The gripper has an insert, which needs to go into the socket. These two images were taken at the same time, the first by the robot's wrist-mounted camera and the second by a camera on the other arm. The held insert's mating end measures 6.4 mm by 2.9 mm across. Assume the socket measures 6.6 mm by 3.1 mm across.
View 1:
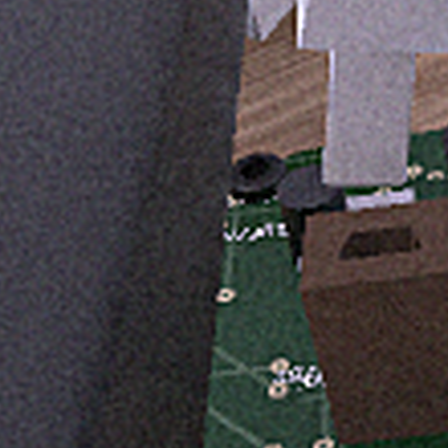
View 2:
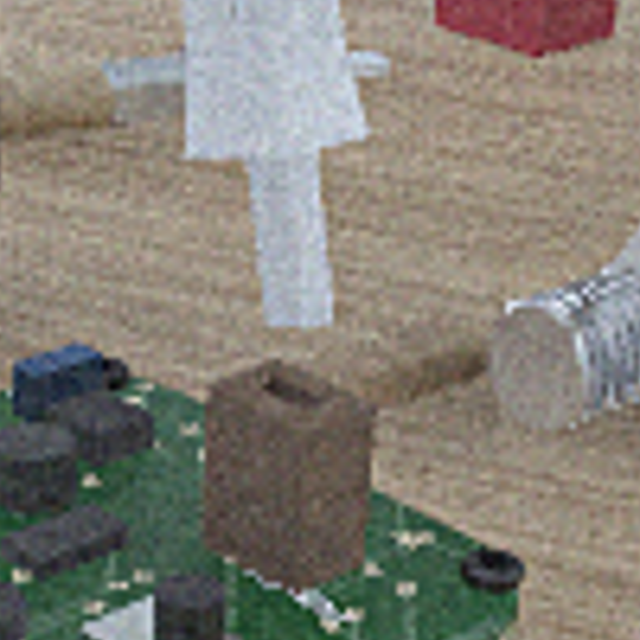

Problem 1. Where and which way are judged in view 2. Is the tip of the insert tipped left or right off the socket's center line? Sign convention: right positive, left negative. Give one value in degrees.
10.0
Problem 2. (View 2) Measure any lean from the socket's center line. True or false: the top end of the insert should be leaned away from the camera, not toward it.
False
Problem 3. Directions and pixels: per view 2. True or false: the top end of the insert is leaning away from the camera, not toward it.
True
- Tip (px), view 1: (363, 173)
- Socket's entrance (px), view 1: (379, 242)
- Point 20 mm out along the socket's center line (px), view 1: (331, 33)
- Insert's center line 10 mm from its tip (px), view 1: (371, 67)
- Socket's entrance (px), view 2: (291, 394)
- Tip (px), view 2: (296, 322)
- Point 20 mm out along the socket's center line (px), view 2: (305, 174)
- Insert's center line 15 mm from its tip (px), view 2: (276, 146)
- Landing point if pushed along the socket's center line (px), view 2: (291, 394)
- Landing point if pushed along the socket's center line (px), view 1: (379, 242)
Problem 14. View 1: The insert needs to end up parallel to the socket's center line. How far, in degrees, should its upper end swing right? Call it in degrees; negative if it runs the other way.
-13.6
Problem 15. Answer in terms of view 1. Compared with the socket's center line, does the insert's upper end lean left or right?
Right
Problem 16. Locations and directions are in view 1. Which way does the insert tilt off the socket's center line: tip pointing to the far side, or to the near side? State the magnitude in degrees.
Far side, 2.4°
